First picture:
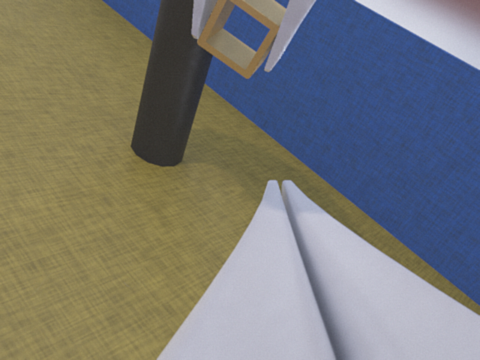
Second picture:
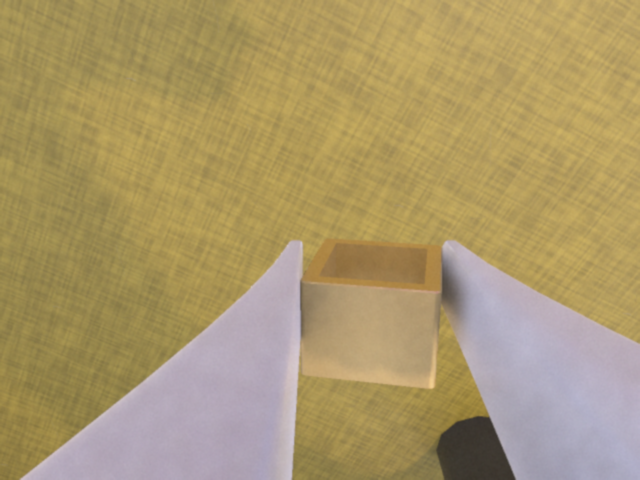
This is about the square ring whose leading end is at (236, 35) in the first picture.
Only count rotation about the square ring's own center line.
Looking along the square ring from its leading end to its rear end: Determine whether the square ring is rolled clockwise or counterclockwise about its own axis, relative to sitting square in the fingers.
clockwise
